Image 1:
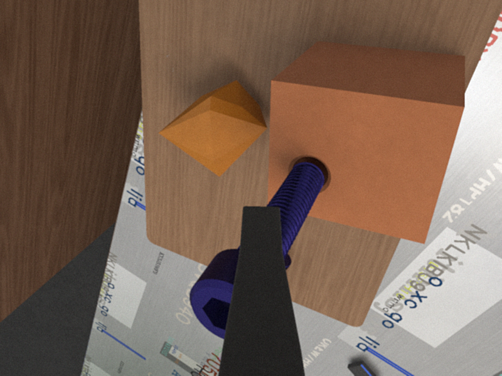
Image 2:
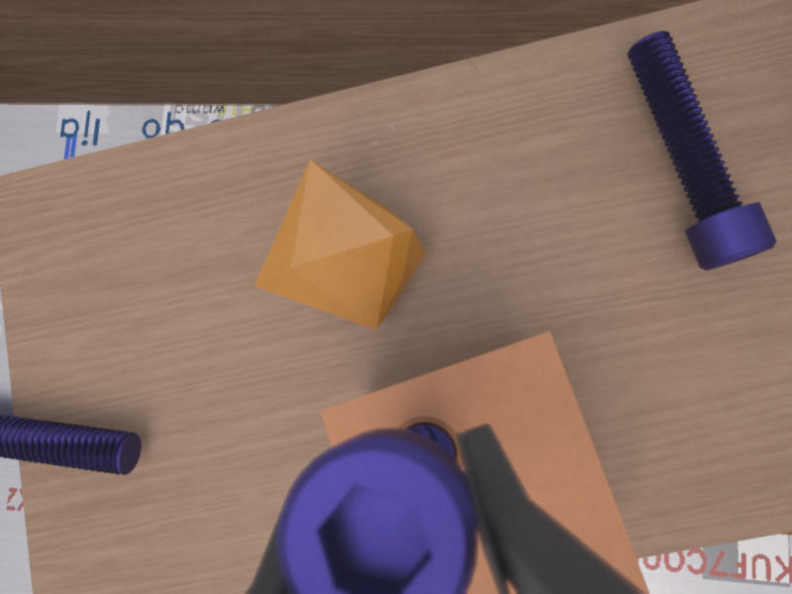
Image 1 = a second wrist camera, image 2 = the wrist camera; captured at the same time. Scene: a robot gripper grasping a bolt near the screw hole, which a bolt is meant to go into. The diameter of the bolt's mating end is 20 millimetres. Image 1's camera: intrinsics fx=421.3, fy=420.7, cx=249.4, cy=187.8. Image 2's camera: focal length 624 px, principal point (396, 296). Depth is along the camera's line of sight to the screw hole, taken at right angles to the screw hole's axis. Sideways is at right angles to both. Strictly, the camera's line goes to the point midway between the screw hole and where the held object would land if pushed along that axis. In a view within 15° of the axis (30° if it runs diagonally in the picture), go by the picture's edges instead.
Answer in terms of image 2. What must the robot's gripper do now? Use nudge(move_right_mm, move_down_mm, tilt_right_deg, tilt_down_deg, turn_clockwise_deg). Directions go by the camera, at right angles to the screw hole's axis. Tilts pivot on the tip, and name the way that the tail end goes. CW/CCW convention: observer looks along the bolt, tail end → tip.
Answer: nudge(0.0, 0.0, 0, 0, 0)
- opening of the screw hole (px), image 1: (309, 174)
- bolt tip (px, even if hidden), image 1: (307, 177)
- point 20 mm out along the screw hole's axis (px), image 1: (298, 192)
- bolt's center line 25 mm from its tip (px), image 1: (293, 200)
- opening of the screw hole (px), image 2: (424, 455)
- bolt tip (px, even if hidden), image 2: (424, 456)
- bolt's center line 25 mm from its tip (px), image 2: (417, 467)
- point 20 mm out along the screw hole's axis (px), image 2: (419, 463)
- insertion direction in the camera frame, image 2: [0.12, 0.13, 0.98]
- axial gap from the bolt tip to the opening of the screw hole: 2.6 mm
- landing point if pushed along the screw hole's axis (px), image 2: (424, 455)
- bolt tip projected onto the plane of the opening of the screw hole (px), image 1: (309, 174)
